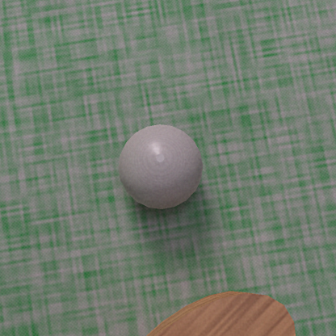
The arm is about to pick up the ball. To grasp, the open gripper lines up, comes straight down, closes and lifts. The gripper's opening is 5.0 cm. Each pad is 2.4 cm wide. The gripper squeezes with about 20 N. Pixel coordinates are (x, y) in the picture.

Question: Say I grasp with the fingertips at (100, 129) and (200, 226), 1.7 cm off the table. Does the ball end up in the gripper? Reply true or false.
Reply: true
